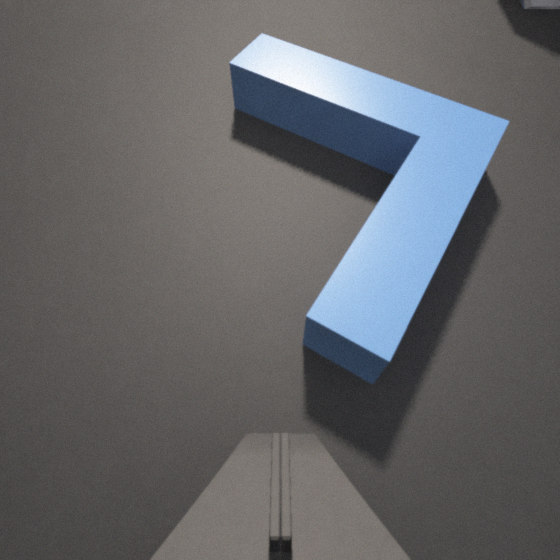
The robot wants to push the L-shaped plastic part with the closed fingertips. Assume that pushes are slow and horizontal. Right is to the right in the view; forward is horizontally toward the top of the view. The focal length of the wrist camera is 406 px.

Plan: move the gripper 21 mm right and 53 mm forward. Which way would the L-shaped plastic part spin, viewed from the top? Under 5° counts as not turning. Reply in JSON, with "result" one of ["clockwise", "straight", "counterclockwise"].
{"result": "straight"}
